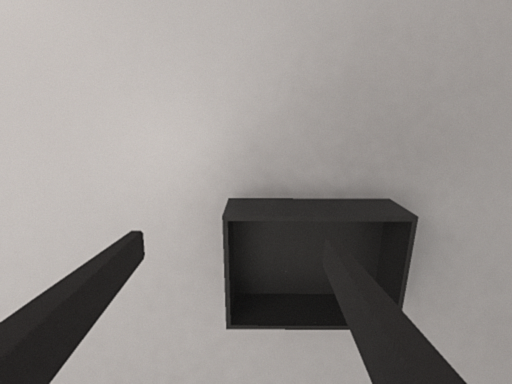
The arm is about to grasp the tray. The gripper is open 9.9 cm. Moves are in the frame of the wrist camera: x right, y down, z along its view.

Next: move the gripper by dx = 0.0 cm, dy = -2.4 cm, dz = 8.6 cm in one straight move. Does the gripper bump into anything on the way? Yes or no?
Yes

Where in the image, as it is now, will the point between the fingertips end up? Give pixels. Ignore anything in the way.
(242, 199)

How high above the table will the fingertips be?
1.5 cm

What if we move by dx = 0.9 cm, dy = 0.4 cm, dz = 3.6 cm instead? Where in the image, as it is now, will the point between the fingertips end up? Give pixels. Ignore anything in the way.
(251, 242)

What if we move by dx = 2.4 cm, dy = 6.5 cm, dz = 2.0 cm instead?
(275, 345)

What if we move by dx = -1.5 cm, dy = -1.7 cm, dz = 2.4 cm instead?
(214, 212)

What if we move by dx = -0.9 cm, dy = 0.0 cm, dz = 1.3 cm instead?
(221, 242)

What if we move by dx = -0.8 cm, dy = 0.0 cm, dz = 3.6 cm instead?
(225, 236)

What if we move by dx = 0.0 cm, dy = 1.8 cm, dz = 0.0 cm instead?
(234, 280)

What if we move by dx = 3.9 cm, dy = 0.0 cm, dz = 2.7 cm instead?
(296, 238)
